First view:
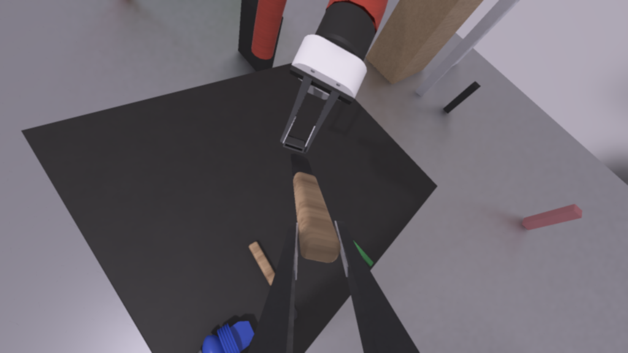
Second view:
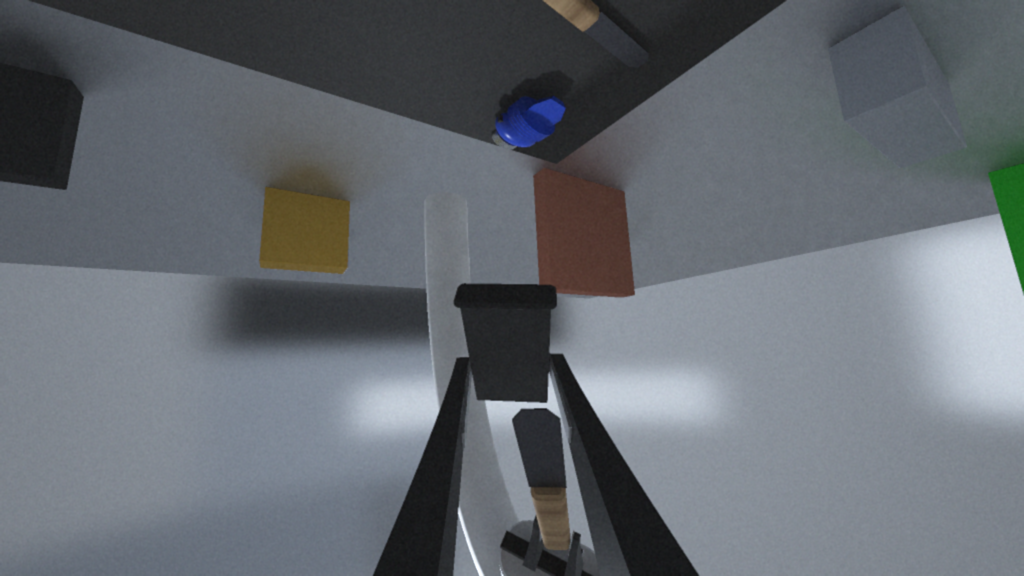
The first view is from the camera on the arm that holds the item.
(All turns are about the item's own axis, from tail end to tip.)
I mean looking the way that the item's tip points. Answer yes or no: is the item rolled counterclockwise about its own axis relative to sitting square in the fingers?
No
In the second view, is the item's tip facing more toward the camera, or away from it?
Toward
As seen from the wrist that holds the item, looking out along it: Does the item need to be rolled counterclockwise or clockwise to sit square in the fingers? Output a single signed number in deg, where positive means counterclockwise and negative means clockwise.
21
